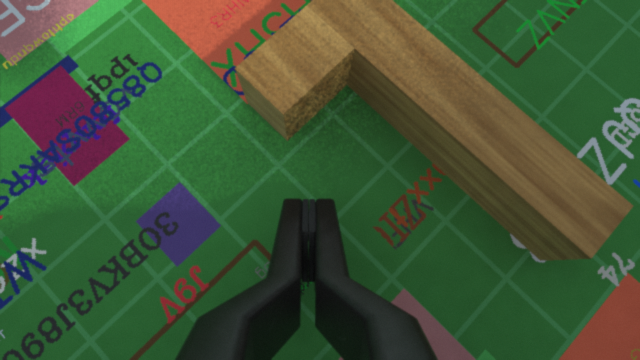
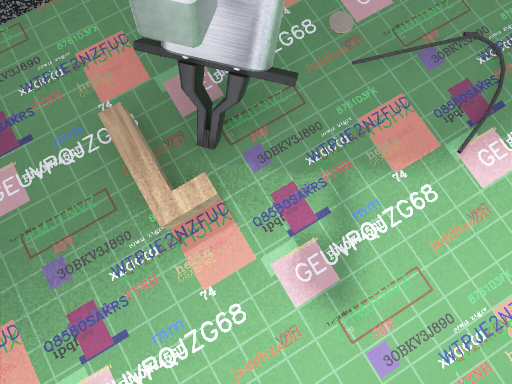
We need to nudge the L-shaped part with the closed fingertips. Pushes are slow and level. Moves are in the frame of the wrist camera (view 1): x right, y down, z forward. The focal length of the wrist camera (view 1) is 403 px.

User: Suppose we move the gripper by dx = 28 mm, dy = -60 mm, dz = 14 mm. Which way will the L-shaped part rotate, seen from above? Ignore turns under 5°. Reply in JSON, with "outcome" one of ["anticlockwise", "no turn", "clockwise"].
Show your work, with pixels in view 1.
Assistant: The push goes from (308, 224) to (396, 33).
In view 1, it goes mostly up.
The center of mass is at (415, 108). Projected to the push's height, it's at (411, 114).
The push's line passes left of the center of mass.
Pushing up, left of the center of mass, turns it clockwise.
Answer: {"outcome": "clockwise"}

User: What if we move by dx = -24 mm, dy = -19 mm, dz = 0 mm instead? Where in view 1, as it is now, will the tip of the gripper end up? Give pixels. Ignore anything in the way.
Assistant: (227, 158)

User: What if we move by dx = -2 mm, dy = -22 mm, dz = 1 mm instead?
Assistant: (301, 148)
